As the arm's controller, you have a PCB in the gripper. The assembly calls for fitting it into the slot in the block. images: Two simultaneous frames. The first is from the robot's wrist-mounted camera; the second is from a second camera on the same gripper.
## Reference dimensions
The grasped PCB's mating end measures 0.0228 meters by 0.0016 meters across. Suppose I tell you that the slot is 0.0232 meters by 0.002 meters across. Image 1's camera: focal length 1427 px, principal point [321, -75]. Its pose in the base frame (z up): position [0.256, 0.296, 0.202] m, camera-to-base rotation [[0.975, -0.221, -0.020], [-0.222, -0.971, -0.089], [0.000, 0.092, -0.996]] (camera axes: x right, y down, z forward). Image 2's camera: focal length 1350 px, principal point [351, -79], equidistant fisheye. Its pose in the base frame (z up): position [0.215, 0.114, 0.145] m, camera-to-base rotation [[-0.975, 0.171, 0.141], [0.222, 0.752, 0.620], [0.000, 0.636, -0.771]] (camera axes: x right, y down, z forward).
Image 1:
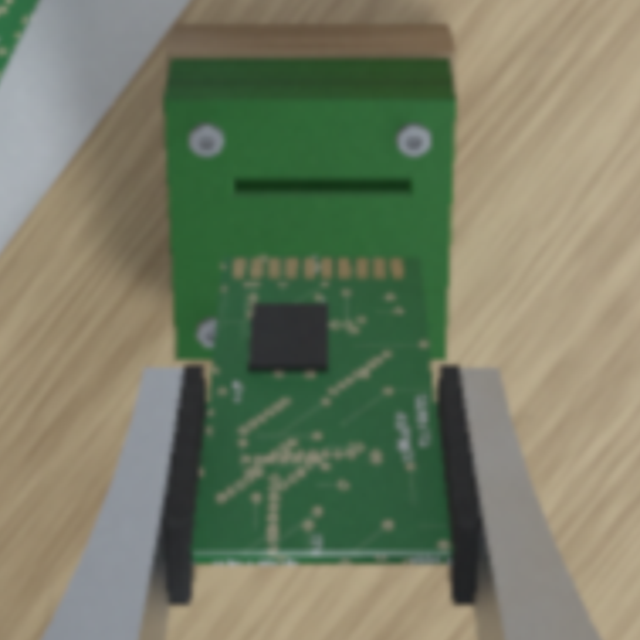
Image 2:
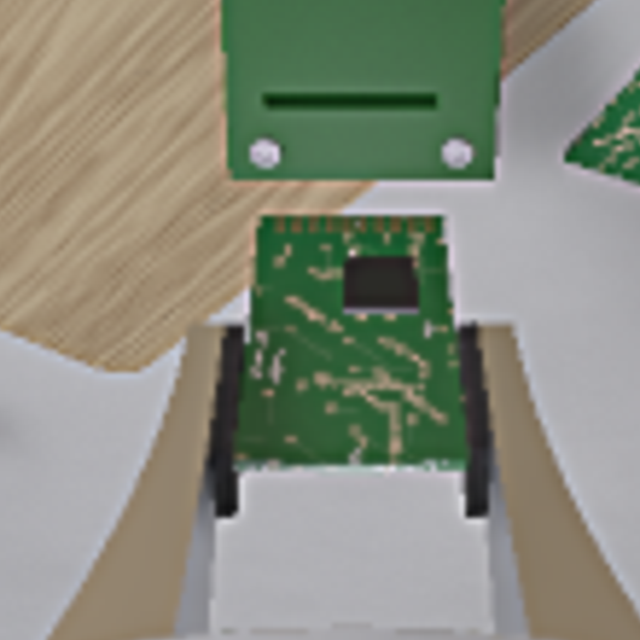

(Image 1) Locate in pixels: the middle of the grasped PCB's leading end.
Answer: [321, 262]
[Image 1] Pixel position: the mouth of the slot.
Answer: [321, 187]
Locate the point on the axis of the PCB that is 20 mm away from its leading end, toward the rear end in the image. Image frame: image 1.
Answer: [321, 379]
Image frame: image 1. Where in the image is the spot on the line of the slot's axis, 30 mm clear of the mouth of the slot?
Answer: [321, 336]
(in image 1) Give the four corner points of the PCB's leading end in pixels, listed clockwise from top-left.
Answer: [222, 256], [420, 256], [420, 268], [223, 268]
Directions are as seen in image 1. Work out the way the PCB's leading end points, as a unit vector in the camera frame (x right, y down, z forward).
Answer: [0.00, -0.38, 0.92]
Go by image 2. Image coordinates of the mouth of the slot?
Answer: [351, 103]
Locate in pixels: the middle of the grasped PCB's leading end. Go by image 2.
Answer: [351, 218]
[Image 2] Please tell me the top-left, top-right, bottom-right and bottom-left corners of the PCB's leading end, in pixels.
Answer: [259, 213], [443, 213], [443, 223], [259, 223]
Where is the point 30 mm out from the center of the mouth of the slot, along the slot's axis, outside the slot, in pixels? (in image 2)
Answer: [351, 230]
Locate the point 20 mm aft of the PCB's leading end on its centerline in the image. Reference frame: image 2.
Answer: [351, 320]
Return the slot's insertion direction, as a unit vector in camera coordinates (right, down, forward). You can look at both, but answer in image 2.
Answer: [0.00, -0.38, 0.92]
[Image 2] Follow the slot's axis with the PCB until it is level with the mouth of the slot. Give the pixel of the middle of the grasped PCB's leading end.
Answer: [351, 128]
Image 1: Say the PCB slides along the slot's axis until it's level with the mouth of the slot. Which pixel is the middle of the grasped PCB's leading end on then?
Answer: [321, 161]
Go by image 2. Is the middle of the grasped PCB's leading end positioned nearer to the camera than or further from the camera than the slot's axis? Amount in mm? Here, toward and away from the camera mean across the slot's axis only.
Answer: 4.0 mm further
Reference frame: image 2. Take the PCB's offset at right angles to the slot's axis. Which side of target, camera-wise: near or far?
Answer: Far.
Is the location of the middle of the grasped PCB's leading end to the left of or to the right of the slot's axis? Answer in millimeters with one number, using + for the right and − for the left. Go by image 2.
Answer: 0.0
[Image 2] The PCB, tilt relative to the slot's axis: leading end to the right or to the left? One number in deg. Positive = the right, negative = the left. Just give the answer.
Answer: 0.0
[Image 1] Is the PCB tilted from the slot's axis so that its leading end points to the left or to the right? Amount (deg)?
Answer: 0.0°
